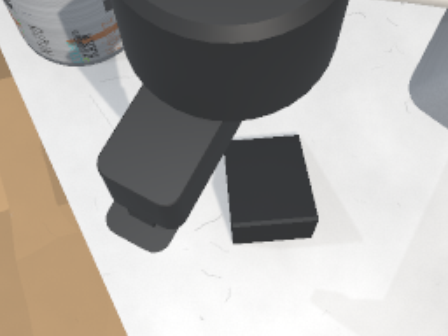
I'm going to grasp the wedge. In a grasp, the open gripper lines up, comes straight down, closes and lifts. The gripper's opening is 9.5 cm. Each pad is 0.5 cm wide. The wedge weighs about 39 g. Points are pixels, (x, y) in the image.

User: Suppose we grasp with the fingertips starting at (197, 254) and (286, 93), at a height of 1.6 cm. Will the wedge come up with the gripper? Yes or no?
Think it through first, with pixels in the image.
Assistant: Way in: clear.
The fingers overlap it by 1.0 cm from their tips.
They meet a corner or a slope.
That's too steep for friction to hold.
Answer: No
